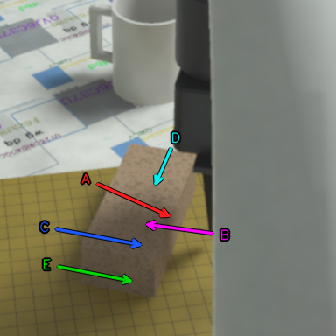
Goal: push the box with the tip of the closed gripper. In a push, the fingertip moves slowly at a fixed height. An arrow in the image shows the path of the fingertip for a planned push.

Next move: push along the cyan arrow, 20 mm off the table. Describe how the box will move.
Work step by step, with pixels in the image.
The push goes from (170, 148) to (156, 183).
In the image, it goes mostly down.
The center of mass is at (141, 216).
The push's line passes through the center of mass.
Pushing down, through the center of mass, slides it with almost no turn.
Answer: It slides along with almost no turn.
